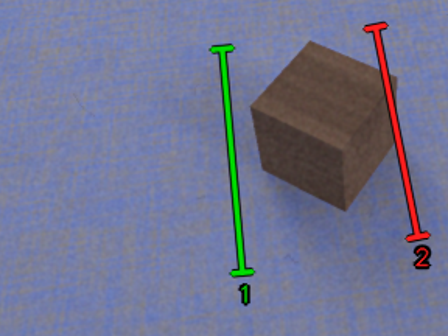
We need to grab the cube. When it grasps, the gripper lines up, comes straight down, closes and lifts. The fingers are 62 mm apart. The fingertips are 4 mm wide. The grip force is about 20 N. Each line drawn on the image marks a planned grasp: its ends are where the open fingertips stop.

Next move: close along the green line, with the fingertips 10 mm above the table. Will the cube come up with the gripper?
No
